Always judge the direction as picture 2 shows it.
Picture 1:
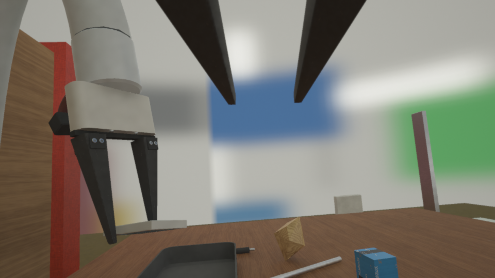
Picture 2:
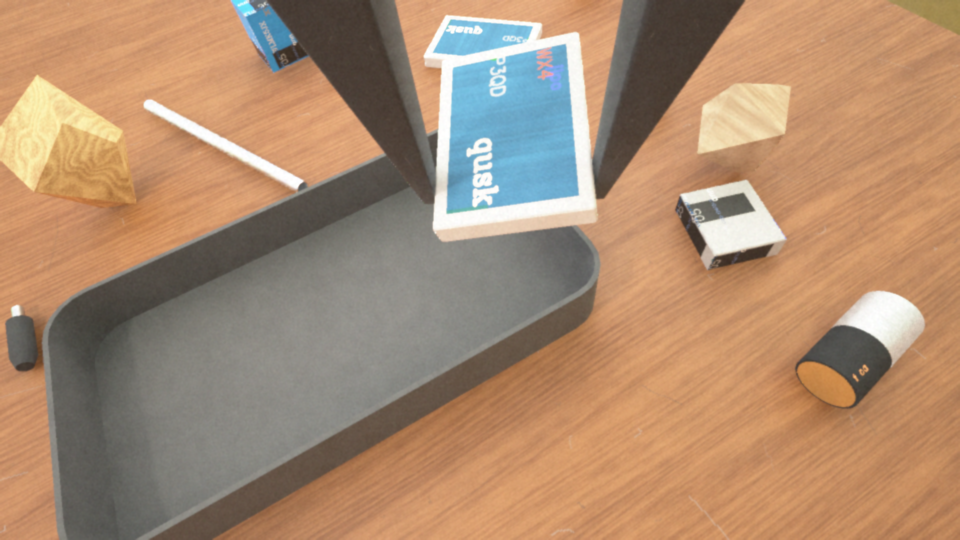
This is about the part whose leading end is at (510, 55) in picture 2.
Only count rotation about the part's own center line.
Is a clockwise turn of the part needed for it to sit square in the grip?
yes

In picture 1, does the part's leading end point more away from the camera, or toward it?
toward
